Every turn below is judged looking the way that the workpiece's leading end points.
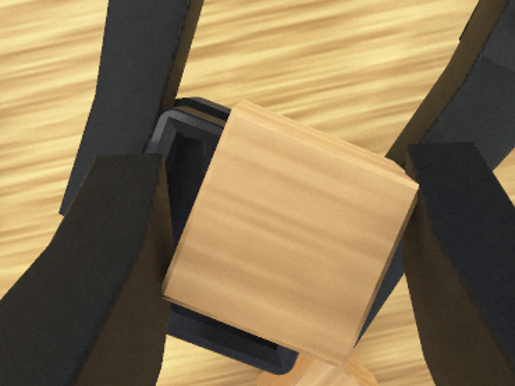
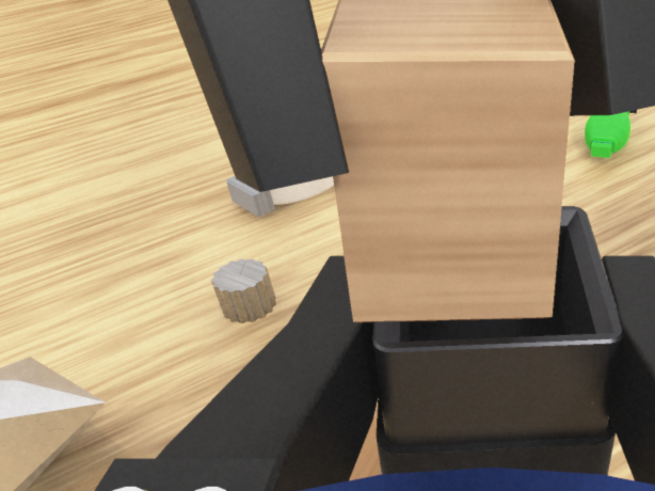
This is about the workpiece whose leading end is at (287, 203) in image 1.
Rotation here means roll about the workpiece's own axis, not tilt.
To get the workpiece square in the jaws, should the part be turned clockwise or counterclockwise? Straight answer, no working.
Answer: Counterclockwise

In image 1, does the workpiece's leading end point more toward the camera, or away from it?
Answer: Away

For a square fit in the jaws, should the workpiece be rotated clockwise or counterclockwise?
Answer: Counterclockwise
